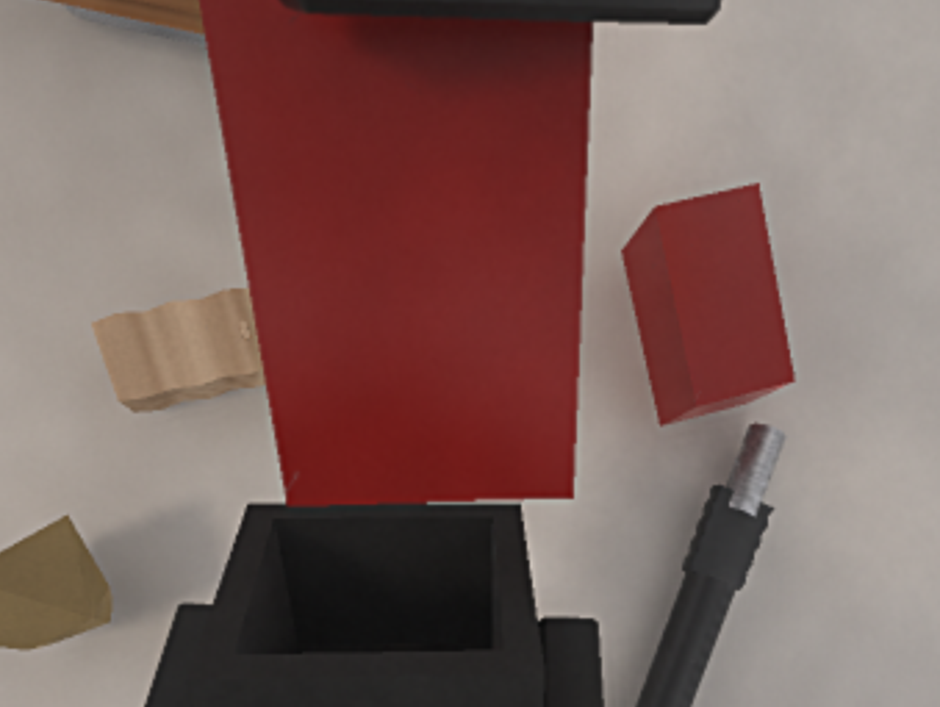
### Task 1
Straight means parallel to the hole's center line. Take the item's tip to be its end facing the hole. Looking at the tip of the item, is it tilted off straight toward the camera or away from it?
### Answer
Toward

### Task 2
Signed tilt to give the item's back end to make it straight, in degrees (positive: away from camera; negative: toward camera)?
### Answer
-7°

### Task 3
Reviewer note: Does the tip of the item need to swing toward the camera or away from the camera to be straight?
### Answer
The tip needs to swing 7° away from the camera.

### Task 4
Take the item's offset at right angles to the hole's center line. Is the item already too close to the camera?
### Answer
No

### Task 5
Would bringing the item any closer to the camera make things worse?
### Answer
No

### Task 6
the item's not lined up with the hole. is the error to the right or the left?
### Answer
to the right

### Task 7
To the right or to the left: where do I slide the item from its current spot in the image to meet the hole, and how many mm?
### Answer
To the left, 4.6 mm
